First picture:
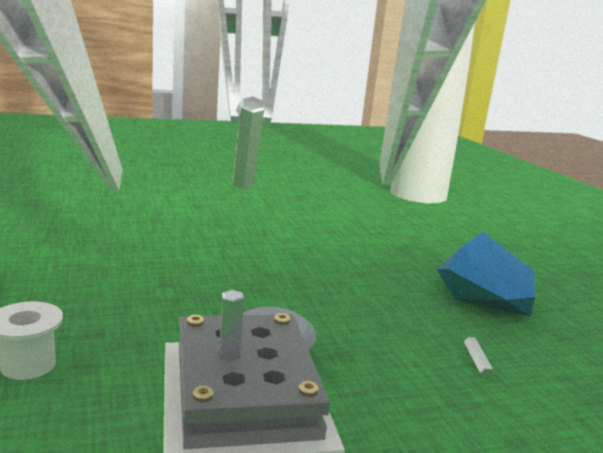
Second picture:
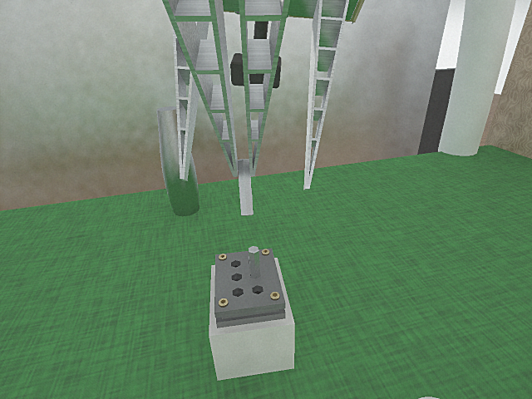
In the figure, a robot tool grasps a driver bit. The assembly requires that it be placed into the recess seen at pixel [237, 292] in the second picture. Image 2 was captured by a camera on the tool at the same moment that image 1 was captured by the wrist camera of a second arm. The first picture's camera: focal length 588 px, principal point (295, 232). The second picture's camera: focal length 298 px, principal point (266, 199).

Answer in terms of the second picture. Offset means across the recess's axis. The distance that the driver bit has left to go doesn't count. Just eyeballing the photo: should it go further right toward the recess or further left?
It should go further left.
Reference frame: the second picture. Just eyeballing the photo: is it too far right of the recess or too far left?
It's too far right.
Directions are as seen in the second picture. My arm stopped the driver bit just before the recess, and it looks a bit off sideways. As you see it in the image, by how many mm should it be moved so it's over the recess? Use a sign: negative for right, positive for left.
+9.9 mm
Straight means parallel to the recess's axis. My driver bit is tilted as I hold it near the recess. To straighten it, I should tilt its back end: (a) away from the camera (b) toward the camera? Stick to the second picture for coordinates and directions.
b
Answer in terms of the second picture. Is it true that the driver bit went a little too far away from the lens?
Yes
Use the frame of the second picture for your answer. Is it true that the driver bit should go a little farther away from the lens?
No
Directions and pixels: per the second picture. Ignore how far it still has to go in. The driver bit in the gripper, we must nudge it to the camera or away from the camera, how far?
To the camera, 1.3 mm.
